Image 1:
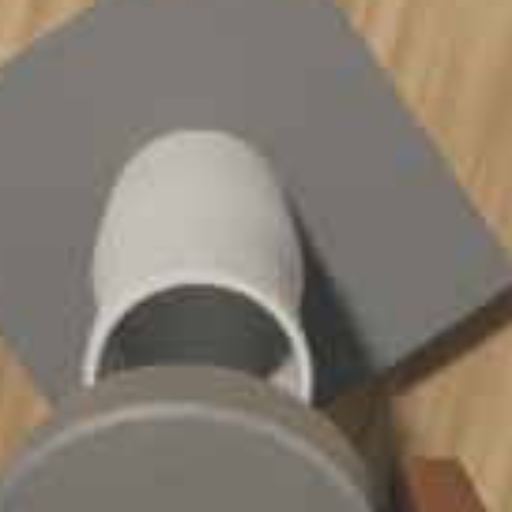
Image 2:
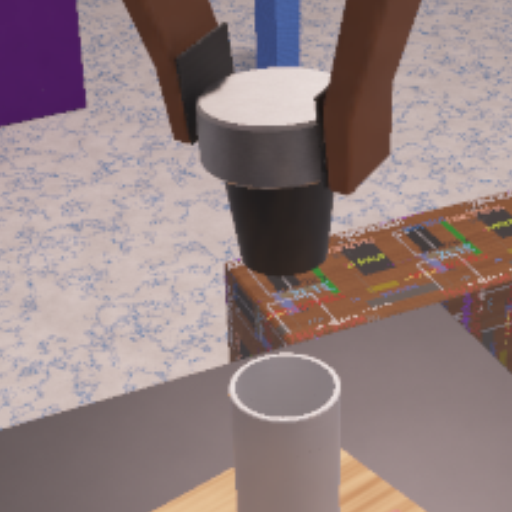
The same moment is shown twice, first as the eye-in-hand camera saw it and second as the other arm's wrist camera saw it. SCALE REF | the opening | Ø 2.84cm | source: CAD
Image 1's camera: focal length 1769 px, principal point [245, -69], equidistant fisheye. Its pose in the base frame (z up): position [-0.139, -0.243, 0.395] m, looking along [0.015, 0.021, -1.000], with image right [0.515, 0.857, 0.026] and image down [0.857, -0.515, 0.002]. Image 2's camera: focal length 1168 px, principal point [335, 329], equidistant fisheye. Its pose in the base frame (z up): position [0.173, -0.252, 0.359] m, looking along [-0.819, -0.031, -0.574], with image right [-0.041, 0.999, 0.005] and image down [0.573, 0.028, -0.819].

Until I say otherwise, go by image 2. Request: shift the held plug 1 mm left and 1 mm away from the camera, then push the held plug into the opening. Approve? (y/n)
No. That move goes the wrong way. Move the held plug 1 mm left and 1 mm towards the camera. Then slide it straight in.
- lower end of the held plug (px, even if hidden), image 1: [197, 466]
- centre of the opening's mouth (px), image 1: [197, 382]
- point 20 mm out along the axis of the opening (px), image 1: [197, 422]
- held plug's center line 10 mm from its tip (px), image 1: [194, 493]
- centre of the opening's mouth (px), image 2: [284, 385]
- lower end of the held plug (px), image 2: [284, 253]
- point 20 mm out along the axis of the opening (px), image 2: [283, 327]
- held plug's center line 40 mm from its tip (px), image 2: [276, 112]
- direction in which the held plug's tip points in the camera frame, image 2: [0.03, 0.83, 0.55]
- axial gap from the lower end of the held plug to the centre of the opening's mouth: 43 mm
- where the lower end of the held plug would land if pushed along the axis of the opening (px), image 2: [287, 383]
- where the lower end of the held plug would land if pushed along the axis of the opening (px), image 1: [197, 374]

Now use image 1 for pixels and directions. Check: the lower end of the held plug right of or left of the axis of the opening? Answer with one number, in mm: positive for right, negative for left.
0

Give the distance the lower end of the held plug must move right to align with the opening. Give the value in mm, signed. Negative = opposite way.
0
